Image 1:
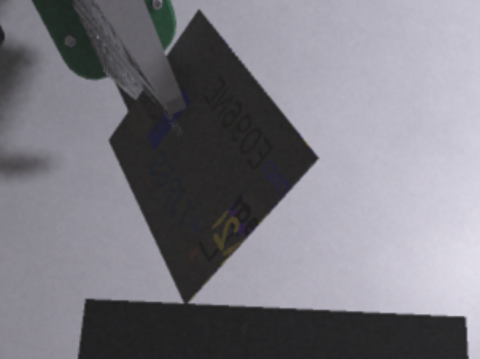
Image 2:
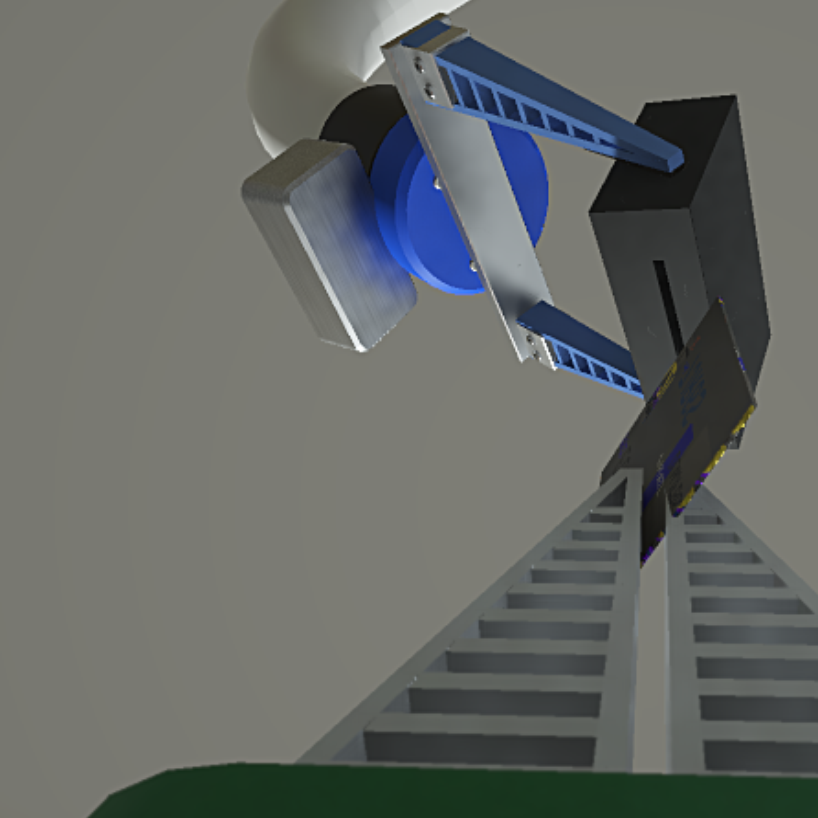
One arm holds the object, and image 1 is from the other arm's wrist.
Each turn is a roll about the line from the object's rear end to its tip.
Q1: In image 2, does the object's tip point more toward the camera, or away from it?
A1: away
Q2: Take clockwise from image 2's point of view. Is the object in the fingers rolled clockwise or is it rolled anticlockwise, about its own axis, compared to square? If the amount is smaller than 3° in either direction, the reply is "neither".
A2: clockwise
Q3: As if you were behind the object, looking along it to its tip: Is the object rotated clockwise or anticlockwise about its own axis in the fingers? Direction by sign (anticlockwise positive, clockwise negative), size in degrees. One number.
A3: -32
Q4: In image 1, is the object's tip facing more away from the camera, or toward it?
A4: toward
